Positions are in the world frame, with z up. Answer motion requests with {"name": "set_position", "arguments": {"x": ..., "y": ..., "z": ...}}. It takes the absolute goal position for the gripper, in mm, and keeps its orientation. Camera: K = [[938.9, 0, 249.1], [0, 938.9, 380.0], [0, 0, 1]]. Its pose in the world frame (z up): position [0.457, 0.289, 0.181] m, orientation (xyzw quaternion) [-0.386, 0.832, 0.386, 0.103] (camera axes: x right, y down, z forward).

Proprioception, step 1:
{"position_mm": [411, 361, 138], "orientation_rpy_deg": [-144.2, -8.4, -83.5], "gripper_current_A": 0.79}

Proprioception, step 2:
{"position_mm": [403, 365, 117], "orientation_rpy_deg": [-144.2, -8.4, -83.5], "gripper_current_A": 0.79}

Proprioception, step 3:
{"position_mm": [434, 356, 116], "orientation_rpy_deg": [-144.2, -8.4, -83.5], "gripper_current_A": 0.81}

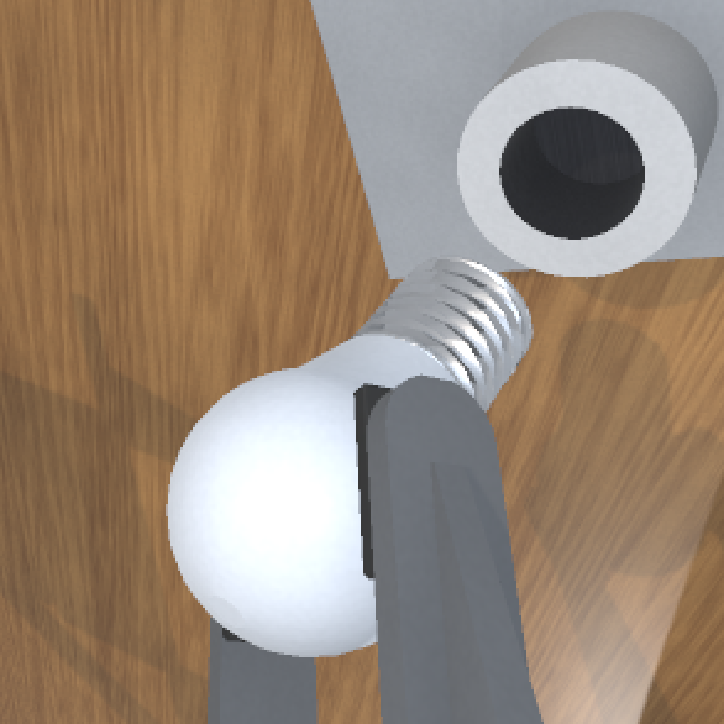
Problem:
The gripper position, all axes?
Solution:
[434, 356, 116]
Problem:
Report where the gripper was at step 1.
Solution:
[411, 361, 138]
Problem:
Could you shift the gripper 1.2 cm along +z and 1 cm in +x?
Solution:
{"name": "set_position", "arguments": {"x": 444, "y": 356, "z": 128}}
